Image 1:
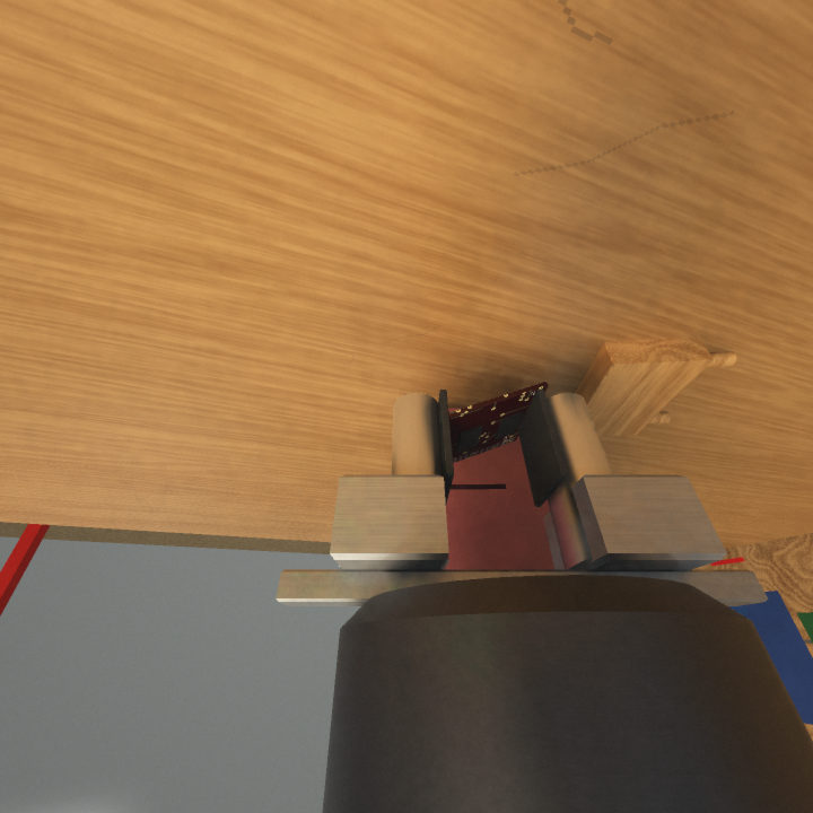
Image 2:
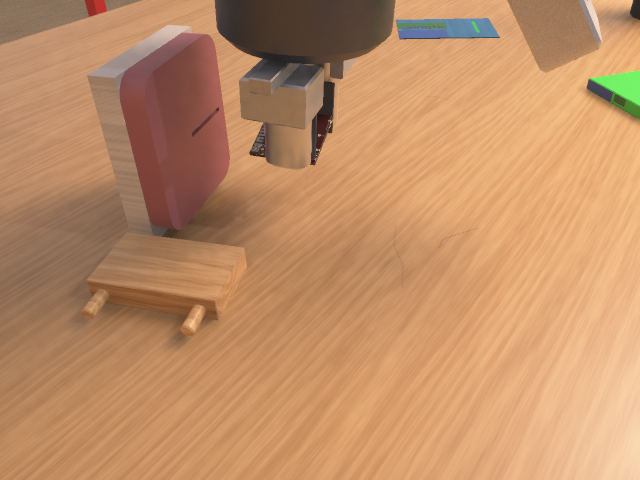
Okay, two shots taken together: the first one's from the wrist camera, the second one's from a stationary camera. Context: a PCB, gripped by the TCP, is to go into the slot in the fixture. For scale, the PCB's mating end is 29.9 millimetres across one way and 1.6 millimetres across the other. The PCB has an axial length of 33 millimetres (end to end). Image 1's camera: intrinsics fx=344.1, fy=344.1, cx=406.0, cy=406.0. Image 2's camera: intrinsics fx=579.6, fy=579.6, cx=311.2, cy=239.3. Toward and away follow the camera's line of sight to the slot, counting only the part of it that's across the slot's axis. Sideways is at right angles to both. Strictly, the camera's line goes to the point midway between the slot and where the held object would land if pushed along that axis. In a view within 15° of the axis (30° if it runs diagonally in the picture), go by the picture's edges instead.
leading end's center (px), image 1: [477, 452]
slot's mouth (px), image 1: [468, 486]
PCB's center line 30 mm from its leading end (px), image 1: [497, 404]
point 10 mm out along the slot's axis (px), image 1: [472, 477]
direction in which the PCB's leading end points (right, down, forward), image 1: [-0.02, 0.55, 0.83]
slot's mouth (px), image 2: [206, 121]
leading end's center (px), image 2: [260, 130]
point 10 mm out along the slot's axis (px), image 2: [224, 123]
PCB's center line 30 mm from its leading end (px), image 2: [318, 139]
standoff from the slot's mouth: 28.2 mm
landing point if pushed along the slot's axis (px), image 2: [207, 124]
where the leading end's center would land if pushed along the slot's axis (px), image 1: [466, 481]
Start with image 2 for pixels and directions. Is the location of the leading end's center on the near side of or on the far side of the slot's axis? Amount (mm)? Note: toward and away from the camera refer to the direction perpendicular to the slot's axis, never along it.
far side, 1.6 mm
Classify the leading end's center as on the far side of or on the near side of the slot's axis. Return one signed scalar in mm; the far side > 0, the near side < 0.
+1.6
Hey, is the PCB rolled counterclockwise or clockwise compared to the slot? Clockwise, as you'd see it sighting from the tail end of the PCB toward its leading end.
counterclockwise
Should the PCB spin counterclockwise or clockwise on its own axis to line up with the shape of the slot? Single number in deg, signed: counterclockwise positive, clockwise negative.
-21
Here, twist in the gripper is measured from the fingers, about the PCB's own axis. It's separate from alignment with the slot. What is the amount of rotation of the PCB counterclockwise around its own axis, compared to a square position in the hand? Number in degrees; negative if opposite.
+21
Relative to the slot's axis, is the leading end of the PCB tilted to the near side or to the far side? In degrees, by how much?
far side, 2 deg
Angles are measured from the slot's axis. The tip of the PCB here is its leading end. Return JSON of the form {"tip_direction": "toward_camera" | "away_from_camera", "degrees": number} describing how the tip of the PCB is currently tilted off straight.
{"tip_direction": "away_from_camera", "degrees": 2}
